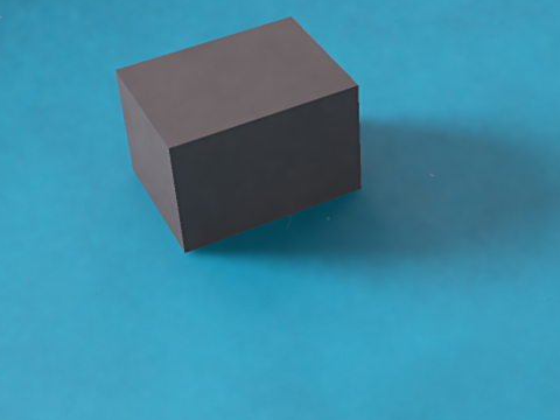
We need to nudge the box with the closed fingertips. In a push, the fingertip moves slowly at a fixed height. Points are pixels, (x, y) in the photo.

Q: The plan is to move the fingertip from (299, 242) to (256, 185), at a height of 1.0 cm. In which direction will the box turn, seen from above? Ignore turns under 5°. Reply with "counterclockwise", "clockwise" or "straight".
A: straight
